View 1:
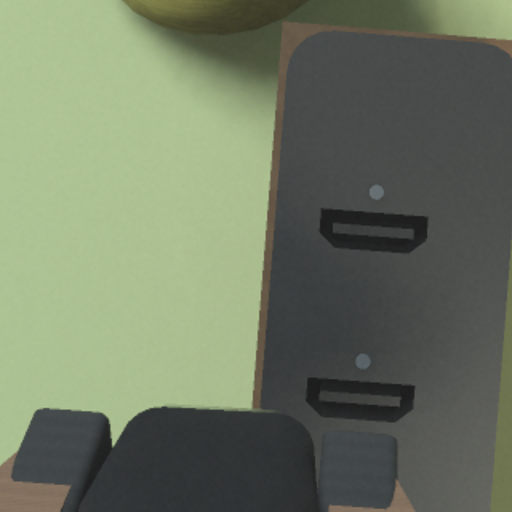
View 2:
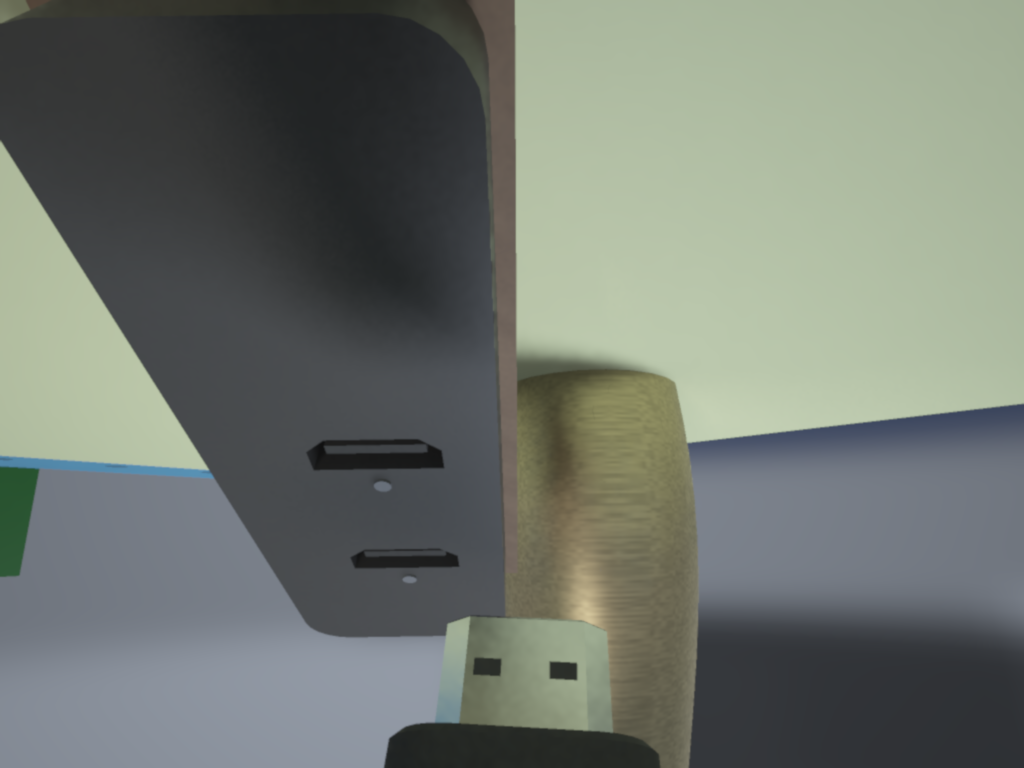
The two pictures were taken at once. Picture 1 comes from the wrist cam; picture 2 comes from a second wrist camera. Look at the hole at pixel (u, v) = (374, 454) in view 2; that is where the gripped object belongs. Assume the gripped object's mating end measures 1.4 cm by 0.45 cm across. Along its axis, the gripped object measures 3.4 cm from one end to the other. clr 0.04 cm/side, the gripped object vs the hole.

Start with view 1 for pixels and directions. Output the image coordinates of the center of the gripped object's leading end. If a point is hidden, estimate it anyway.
[224, 425]
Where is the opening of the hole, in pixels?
[359, 400]
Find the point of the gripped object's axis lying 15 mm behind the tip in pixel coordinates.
[212, 473]
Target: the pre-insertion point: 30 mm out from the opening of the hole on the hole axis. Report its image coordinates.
[361, 483]
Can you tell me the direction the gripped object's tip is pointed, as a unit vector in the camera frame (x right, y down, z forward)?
[-0.08, 0.00, 1.00]
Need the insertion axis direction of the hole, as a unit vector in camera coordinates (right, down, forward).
[-0.01, 0.00, 1.00]
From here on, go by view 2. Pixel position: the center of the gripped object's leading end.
[526, 626]
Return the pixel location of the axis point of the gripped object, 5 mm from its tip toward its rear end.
[524, 687]
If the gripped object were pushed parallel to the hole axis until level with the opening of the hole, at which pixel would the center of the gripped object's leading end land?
[521, 459]
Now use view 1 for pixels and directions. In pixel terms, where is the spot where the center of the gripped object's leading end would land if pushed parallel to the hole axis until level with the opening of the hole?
[243, 382]
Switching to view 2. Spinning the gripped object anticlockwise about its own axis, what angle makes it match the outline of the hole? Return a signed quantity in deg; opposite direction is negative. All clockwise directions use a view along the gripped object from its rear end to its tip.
0
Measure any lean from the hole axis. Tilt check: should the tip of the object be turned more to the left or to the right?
left
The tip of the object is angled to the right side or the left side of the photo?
It is angled to the right side.
